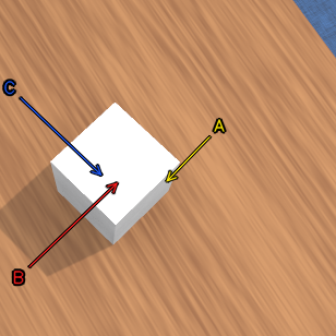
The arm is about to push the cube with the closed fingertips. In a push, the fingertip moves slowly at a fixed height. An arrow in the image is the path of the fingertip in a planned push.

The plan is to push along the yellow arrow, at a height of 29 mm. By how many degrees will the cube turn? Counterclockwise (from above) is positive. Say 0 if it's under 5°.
-24
